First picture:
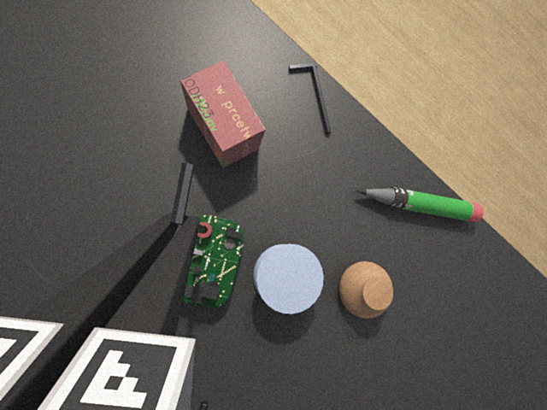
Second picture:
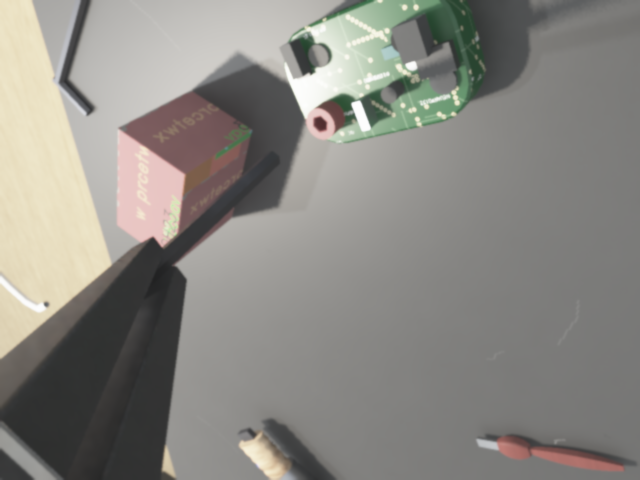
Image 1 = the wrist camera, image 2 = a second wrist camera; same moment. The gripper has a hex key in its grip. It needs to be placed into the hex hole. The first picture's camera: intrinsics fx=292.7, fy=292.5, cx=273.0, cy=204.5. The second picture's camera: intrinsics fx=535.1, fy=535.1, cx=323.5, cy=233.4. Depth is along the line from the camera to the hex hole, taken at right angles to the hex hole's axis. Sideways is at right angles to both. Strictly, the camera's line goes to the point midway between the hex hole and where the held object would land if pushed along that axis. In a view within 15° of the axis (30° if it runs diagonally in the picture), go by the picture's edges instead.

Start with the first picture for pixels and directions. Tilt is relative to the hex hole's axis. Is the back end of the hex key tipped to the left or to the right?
left
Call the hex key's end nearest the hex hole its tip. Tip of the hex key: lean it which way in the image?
Left
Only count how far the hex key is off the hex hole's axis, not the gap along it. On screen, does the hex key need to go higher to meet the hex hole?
Yes
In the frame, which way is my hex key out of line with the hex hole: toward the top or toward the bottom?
bottom
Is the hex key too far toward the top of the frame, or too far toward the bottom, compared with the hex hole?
Too far toward the bottom
